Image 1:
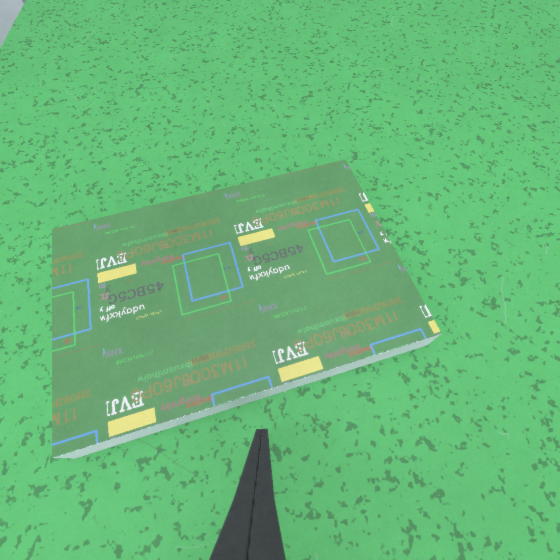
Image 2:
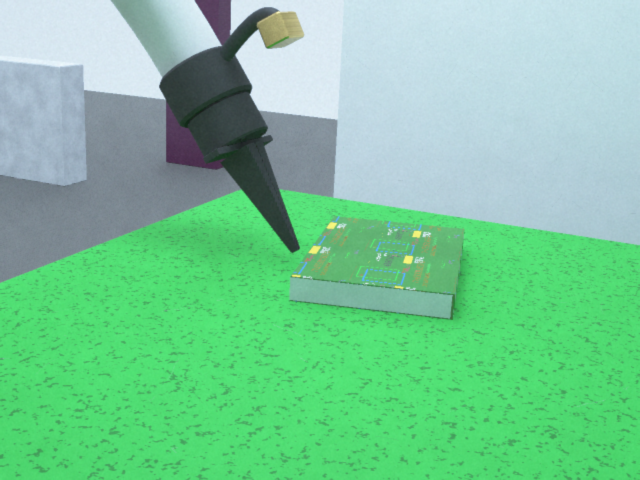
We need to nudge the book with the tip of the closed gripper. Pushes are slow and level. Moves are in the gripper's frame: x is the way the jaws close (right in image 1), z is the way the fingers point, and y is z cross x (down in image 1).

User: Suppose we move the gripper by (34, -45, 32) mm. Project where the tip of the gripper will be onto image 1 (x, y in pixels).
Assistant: (323, 324)

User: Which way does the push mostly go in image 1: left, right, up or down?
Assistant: up

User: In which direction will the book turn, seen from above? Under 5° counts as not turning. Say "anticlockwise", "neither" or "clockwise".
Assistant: anticlockwise
